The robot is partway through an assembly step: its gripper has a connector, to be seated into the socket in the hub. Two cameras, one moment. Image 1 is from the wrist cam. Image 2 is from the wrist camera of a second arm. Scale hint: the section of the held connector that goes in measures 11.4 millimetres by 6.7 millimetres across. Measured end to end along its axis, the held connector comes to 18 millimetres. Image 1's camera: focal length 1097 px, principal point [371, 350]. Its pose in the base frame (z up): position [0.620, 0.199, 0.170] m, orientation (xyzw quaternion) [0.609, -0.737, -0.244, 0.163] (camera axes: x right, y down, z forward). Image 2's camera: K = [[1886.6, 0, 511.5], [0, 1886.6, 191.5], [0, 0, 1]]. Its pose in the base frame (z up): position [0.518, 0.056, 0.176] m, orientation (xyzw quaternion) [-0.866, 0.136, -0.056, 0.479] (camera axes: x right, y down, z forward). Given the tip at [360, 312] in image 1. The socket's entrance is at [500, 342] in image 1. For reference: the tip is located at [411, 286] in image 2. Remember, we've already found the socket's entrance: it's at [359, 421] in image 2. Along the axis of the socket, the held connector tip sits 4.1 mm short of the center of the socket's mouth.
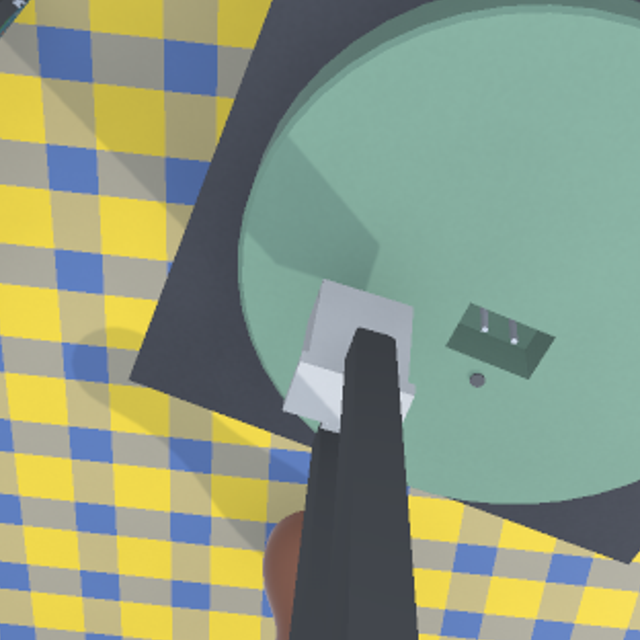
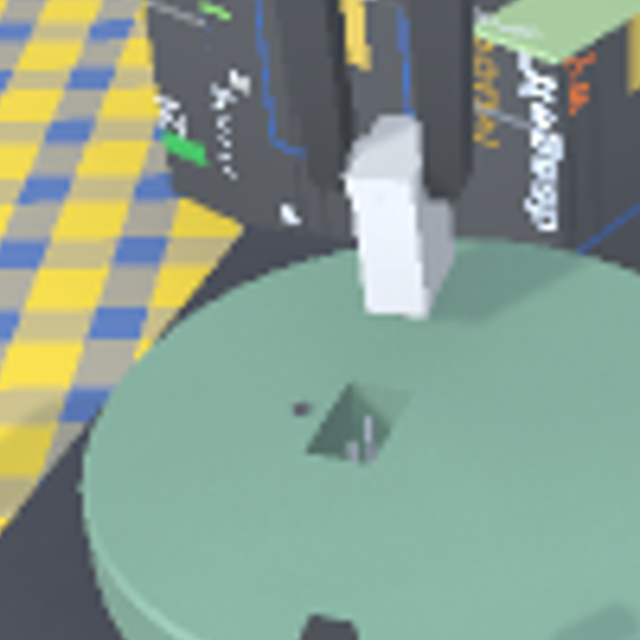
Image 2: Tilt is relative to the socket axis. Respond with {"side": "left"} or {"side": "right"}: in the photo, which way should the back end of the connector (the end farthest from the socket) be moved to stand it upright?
{"side": "right"}
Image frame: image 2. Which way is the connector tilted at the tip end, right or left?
Right
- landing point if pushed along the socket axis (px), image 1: [362, 295]
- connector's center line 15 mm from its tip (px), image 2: [397, 168]
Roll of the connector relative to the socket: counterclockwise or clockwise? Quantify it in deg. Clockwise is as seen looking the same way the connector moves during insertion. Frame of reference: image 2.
counterclockwise, 5.2°
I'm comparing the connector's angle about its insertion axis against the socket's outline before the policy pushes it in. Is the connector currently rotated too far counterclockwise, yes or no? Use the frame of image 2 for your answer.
Yes.
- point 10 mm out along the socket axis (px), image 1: [503, 388]
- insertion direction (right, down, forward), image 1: [0.06, -0.56, 0.83]
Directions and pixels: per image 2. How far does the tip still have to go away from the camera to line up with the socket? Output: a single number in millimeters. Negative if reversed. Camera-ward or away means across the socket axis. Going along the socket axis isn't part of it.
-17.4
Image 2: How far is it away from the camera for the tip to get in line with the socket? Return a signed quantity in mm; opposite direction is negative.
-17.4
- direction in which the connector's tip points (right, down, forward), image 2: [0.07, 0.85, 0.53]
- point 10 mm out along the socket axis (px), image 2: [352, 343]
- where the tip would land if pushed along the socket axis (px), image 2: [414, 316]
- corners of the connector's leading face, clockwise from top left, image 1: [323, 277], [413, 305], [395, 347], [308, 320]
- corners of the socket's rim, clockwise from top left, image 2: [349, 380], [414, 392], [370, 465], [303, 451]
